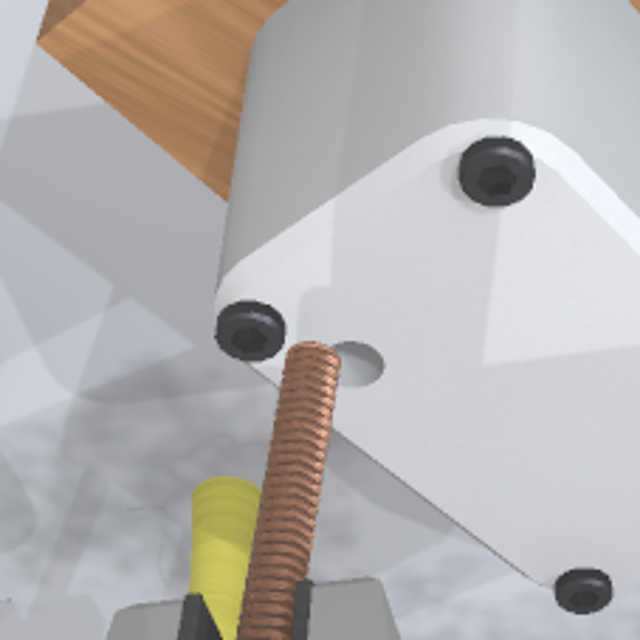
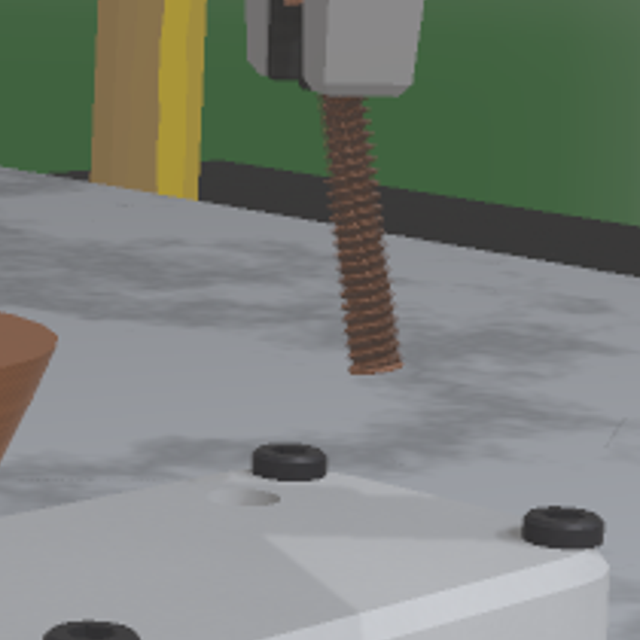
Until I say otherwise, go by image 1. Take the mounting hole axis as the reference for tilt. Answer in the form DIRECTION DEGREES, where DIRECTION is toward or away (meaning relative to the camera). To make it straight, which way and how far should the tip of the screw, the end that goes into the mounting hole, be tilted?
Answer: away 10
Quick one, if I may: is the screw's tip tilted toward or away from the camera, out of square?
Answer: Toward
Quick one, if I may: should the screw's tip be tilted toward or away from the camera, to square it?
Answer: Away
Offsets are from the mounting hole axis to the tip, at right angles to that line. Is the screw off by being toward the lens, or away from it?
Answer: Toward the lens, 11 mm.
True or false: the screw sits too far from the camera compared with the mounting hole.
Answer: False
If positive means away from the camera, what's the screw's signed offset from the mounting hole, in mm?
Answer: -11 mm
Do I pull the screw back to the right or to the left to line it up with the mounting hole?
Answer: right
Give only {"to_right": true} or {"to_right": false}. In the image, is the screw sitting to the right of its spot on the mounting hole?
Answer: {"to_right": false}
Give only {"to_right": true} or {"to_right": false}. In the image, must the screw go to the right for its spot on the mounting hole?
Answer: {"to_right": true}
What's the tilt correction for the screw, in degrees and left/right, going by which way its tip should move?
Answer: 4° left
